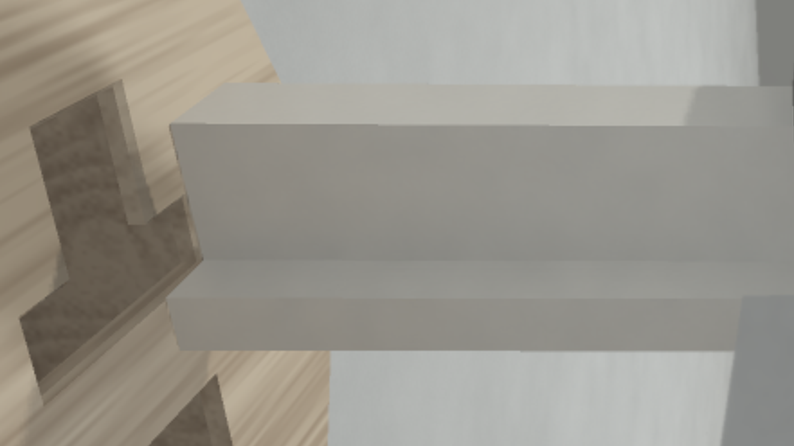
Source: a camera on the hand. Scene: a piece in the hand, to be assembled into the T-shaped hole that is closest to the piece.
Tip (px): x=212, y=196
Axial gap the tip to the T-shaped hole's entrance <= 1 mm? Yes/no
No
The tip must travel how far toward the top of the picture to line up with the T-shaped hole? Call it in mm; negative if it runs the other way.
-2.0
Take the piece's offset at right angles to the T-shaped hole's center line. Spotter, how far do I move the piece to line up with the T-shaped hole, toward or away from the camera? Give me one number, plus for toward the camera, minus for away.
+5.4 mm
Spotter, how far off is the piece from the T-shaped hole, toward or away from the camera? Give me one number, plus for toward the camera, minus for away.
-5.4 mm
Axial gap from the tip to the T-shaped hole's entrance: 7.2 mm
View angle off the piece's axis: 59 deg
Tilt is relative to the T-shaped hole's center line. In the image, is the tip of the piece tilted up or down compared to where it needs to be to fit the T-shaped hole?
up
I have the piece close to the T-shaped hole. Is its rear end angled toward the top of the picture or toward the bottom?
Bottom
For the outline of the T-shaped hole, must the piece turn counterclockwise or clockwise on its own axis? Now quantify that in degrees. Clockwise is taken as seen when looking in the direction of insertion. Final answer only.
4 deg clockwise
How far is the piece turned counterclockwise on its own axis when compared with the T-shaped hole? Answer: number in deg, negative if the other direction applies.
4
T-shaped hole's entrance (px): x=107, y=218
